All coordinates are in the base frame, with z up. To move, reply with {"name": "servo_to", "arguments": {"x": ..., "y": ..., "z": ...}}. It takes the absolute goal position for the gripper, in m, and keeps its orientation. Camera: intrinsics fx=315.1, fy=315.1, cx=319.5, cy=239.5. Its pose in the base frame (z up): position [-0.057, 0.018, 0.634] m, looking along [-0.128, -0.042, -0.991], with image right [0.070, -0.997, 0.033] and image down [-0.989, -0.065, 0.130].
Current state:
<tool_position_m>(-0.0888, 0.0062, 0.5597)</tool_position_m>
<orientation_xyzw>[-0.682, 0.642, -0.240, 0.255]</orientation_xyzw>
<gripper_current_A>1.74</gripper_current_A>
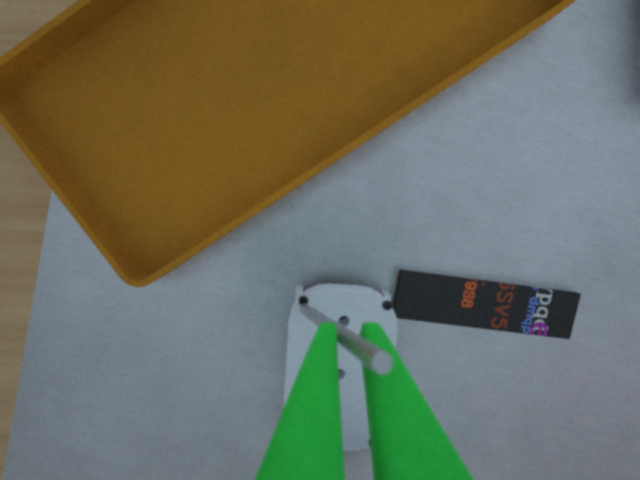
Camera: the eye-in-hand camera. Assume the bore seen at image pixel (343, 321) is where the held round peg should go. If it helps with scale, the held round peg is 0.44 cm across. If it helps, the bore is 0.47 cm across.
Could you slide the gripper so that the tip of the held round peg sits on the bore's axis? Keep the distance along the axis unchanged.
{"name": "servo_to", "arguments": {"x": -0.0938, "y": -0.0099, "z": 0.5597}}

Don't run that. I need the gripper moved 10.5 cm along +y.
{"name": "servo_to", "arguments": {"x": -0.0888, "y": 0.1112, "z": 0.5597}}
